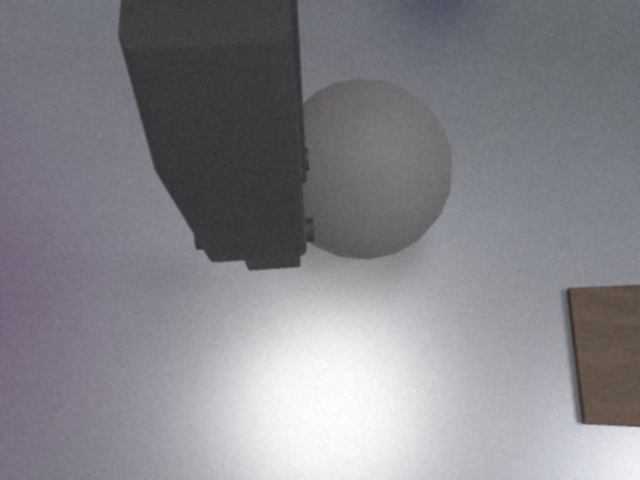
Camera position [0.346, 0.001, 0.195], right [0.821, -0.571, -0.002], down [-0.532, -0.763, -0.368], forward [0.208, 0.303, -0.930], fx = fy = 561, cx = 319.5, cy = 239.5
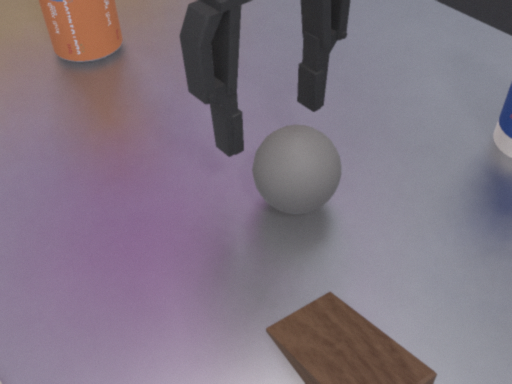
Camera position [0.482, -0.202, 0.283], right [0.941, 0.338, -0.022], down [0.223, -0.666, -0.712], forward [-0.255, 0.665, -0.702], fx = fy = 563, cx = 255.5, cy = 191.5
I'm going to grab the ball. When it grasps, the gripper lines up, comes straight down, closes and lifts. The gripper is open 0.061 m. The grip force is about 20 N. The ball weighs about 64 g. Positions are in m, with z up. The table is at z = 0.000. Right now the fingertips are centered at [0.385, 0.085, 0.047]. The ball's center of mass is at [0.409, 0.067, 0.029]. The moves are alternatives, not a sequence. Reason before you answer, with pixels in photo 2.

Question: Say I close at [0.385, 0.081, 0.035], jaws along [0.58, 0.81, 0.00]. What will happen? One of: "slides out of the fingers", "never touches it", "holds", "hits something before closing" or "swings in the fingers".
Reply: Open fingertips: [232, 160] and [304, 127]
Their height above the table: 0.035 m
Way in: clear.
The fingers overlap it by 0.016 m from their tips.
They meet a corner or a slope.
That's too steep for friction to hold.
Answer: slides out of the fingers

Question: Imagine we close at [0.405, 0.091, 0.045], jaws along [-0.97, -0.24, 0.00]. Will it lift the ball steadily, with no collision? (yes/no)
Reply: Open fingertips: [257, 126] and [347, 130]
Their height above the table: 0.045 m
Way in: clear.
The fingers overlap it by 0.009 m from their tips.
They meet a corner or a slope.
That's too steep for friction to hold.
Answer: no

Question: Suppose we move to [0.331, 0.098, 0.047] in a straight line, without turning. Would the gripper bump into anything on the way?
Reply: Path of the gripper's tip: [271, 125] to [205, 100]
Height above the table: 0.047 m to 0.047 m
Nothing is in the way.
Answer: No.
